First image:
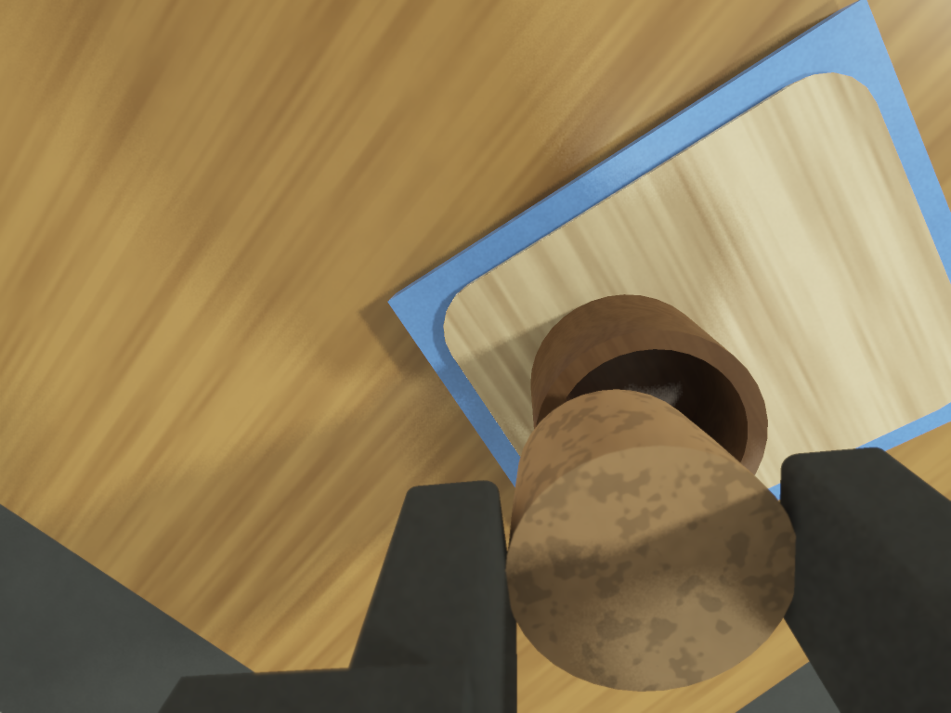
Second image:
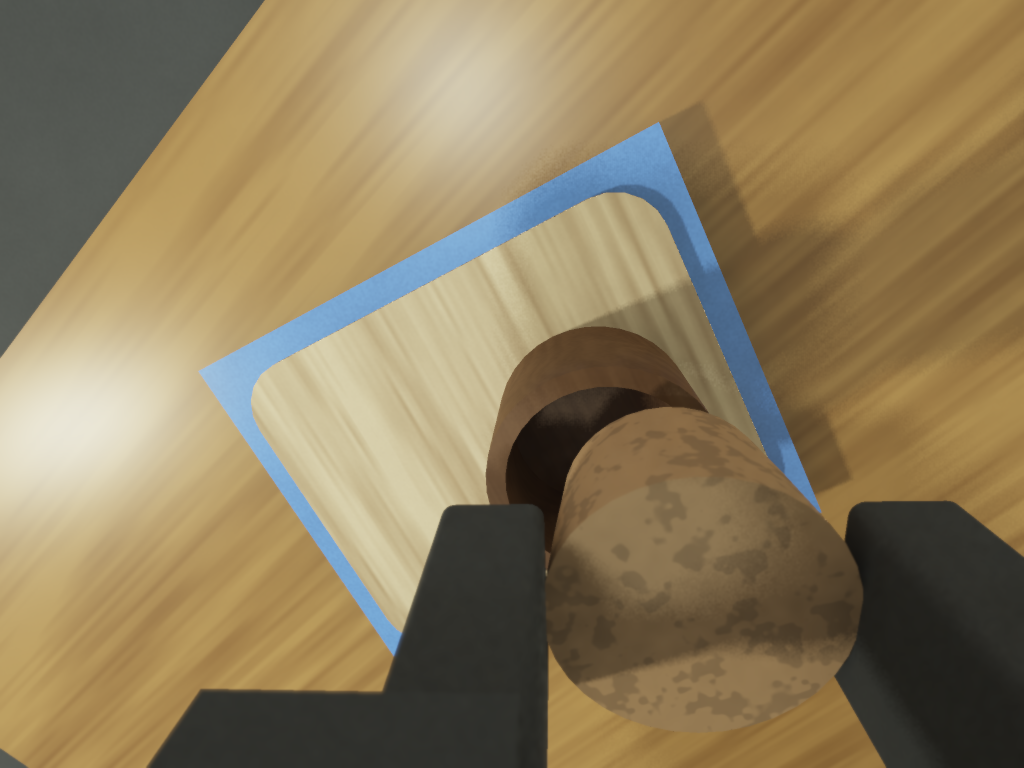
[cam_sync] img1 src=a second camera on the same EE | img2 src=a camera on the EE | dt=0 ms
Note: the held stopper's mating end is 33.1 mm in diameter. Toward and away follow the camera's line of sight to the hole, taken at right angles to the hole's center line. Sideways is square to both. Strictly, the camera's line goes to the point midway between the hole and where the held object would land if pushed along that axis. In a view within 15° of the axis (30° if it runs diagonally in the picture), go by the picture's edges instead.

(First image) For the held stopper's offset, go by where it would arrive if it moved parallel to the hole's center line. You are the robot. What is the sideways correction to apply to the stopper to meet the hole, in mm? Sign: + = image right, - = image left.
+8 mm

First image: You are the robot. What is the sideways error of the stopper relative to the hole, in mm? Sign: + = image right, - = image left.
-8 mm

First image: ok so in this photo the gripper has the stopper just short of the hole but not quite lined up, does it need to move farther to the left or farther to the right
farther to the right

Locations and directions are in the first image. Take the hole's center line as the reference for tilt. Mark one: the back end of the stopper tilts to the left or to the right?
right

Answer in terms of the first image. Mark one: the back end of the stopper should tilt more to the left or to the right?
left

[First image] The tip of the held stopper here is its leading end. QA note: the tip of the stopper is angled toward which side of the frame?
Left
